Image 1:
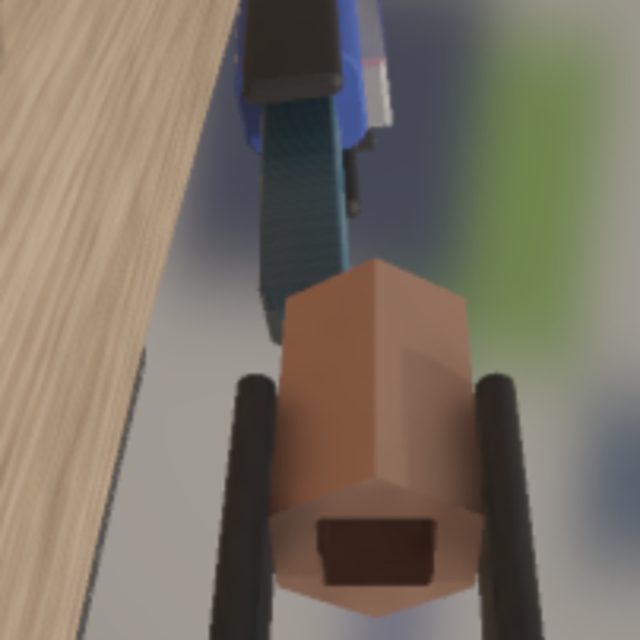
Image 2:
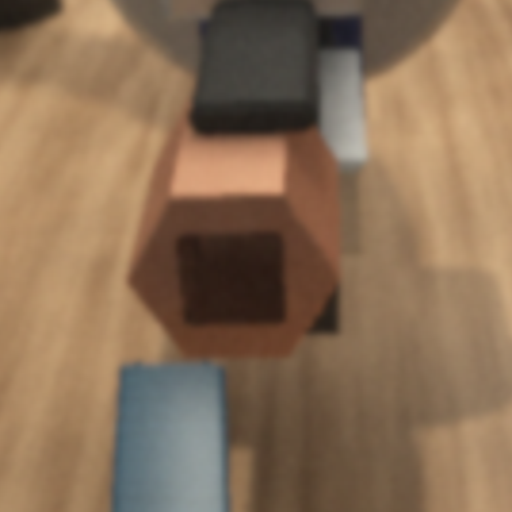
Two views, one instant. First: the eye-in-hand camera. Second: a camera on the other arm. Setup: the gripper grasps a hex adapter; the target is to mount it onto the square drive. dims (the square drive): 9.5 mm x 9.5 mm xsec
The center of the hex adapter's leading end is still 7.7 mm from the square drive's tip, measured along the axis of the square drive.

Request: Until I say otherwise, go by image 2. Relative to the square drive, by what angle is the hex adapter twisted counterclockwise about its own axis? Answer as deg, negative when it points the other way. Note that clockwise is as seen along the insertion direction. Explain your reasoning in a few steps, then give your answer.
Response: Across its leading end, its midline runs from (131, 282) to (334, 278)
Matched to the square drive, that would run from (130, 274) to (334, 286)
So it's rolled about 6° clockwise
So: -6

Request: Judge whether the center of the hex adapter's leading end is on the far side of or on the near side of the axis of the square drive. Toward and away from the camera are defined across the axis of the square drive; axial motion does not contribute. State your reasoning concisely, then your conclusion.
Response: Image 2: leading end at (232, 279), square drive at (171, 393)
Image 1: leading end at (375, 334), square drive at (307, 324)
Let g be the gap along the axis, d the offset away from image 2's camera, and s the offset to the right in image 2
s ≈ 5.8 mm
In image 2 it looks 10.7 mm out along the axis: 0.6 g - 0.8 d + 0.03 s = 10.7
In image 1 it looks 1.2 mm out along the axis: 0.73 g + 0.06 d - 0.69 s = 1.2
Solving: g = 7.7 mm, d = -7.4 mm
So: Near side

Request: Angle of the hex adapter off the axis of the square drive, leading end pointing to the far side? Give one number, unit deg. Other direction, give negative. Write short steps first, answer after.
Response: Leading end at (232, 279)
20 mm back along its center line: (242, 188)
If it were straight, that would be at (226, 179)
The difference has a component of 9.5 px to the far side
At about 8.33 px/mm, that's 9.5 / 8.33 = 1.1 mm
Its tail end leans asin(1.1 / 20) = 3° that way, so its leading end points to the near side
So: -3

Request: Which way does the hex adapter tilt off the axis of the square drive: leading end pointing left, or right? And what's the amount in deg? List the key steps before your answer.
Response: Leading end at (232, 279)
20 mm back along its center line: (242, 188)
If it were straight, that would be at (226, 179)
The difference has a component of 15.7 px right
At about 9.52 px/mm, that's 15.7 / 9.52 = 1.6 mm
Its tail end leans asin(1.6 / 20) = 5° that way, so its leading end points left
So: Left, 5°
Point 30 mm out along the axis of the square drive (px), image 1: (315, 559)
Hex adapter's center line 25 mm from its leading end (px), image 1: (376, 531)
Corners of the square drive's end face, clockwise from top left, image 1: (266, 303), (338, 295), (346, 343), (278, 351)
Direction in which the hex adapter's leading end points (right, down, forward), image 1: [-0.01, -0.71, 0.70]
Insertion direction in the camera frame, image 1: [-0.07, -0.76, 0.64]
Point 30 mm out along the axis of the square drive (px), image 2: (173, 229)
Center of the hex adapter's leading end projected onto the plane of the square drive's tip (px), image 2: (234, 326)
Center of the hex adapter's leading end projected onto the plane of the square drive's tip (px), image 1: (371, 280)
